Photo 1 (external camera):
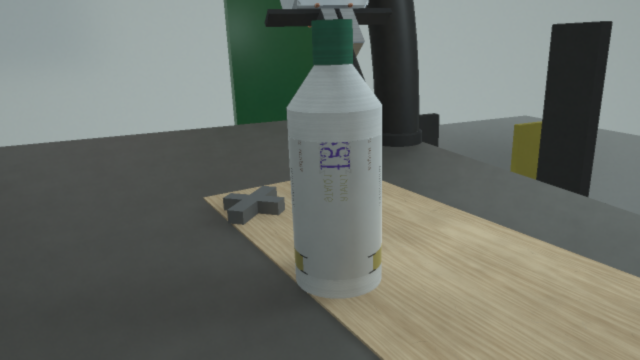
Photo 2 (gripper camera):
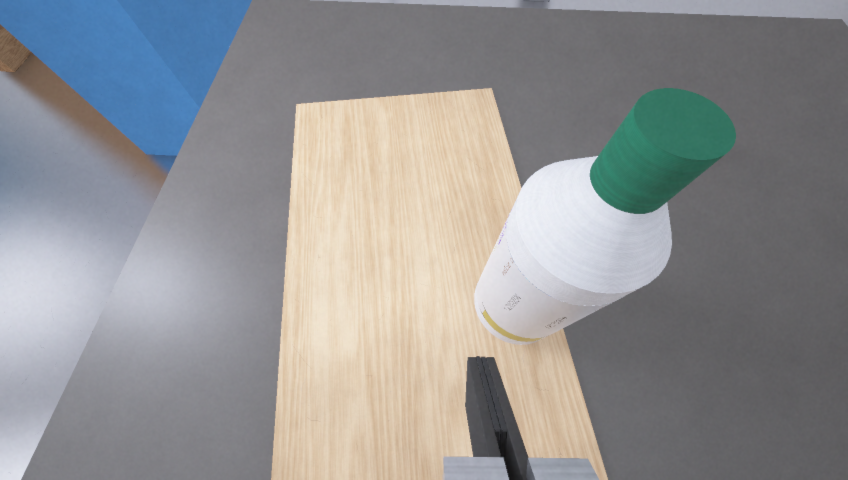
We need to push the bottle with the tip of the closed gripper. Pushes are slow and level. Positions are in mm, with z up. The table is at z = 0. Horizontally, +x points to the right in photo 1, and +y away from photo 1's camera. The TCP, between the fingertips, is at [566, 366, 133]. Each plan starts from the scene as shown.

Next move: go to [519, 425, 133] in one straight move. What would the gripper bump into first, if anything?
Nothing

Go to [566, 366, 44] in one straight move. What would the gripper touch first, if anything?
Nothing
